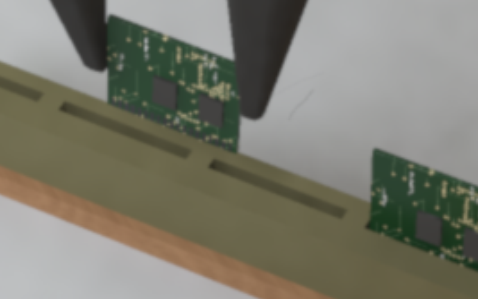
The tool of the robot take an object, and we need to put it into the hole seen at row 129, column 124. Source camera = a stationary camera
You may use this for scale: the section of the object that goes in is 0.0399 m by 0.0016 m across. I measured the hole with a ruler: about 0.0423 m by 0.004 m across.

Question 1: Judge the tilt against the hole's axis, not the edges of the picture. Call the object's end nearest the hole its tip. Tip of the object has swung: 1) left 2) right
1
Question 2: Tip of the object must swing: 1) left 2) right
2
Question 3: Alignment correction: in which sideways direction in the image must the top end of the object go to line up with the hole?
Left
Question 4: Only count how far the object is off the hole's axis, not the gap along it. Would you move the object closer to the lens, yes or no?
No
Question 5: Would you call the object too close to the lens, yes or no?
Yes
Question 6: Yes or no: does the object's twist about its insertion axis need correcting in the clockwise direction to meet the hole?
Yes
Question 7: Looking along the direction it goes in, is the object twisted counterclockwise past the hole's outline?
Yes.
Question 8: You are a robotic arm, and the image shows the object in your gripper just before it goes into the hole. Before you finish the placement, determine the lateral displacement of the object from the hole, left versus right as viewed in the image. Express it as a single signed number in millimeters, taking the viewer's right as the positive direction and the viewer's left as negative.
+13.5 mm
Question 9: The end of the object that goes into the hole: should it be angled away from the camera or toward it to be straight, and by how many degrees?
Toward the camera, 4°
